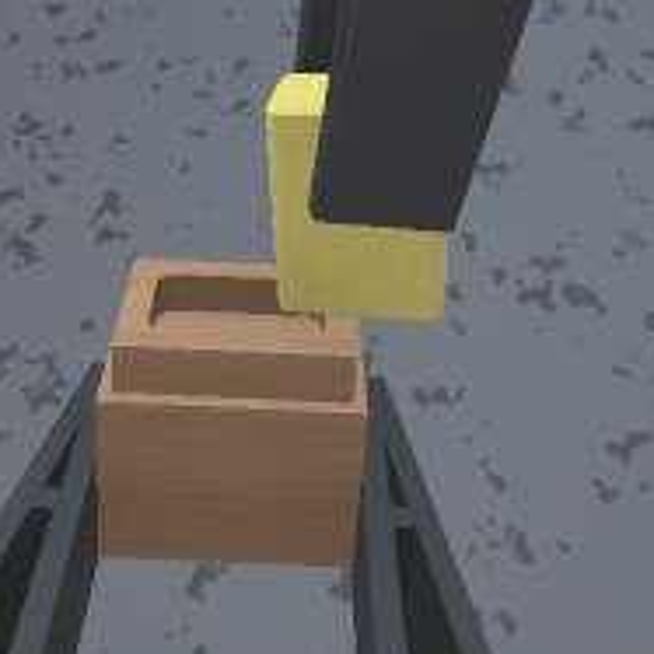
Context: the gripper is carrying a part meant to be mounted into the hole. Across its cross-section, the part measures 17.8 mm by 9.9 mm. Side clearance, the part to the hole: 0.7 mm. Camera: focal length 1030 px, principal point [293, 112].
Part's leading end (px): [363, 295]
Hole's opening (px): [238, 304]
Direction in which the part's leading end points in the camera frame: [0.05, 0.91, 0.41]
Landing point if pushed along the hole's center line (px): [362, 304]
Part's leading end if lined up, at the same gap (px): [239, 295]
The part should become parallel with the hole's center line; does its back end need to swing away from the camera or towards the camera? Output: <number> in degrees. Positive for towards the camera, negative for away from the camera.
-2
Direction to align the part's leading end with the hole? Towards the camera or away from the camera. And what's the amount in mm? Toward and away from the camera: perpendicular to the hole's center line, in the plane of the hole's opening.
2 mm towards
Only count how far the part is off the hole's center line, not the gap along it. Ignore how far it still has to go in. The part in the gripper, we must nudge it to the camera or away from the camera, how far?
To the camera, 2 mm.
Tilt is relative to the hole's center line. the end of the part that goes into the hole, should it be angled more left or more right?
left
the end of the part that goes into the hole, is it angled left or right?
right
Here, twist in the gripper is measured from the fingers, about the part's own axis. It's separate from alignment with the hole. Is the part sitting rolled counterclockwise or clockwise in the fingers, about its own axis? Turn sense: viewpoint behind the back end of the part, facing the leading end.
Clockwise
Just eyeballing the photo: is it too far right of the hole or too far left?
It's too far right.
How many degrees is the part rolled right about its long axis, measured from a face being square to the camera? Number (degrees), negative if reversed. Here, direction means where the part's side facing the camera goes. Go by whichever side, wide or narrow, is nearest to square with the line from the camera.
-8
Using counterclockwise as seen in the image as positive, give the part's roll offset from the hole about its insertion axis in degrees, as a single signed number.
-11
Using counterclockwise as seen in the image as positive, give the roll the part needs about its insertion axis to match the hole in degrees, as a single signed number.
11
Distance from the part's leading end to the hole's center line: 14 mm
